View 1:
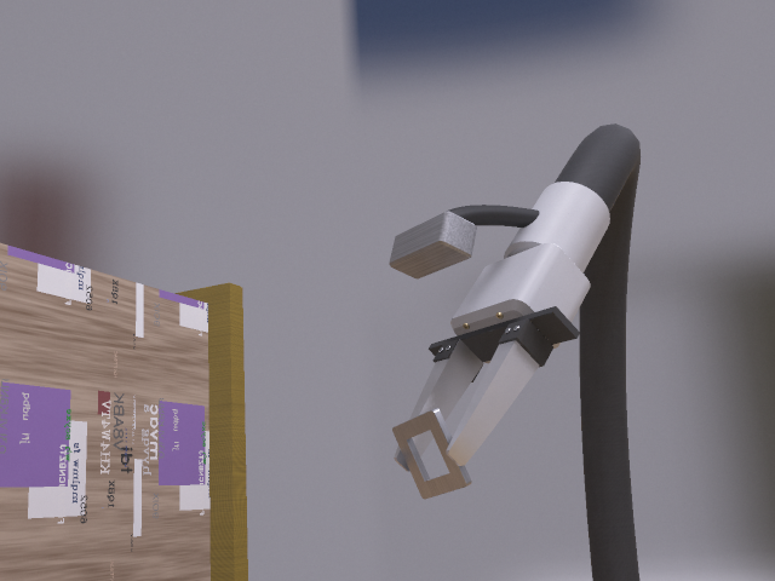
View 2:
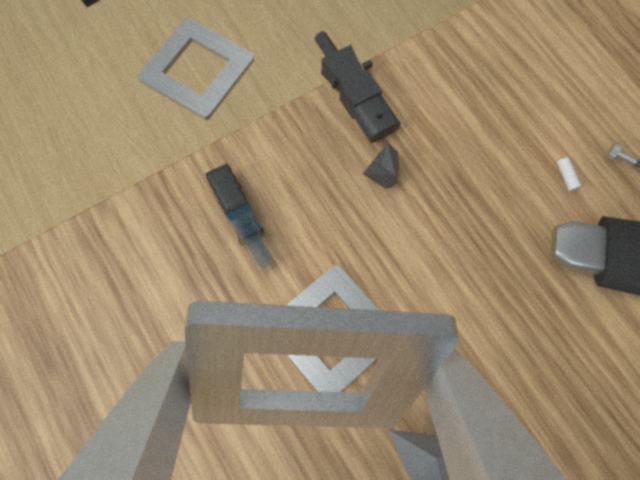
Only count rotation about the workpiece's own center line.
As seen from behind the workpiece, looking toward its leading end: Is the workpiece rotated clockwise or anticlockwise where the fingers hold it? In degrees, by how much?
7.8° clockwise
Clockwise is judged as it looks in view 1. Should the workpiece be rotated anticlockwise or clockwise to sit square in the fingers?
clockwise
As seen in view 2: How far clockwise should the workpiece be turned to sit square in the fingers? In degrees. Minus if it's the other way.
-7.8
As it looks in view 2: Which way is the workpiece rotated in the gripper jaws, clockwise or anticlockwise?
clockwise
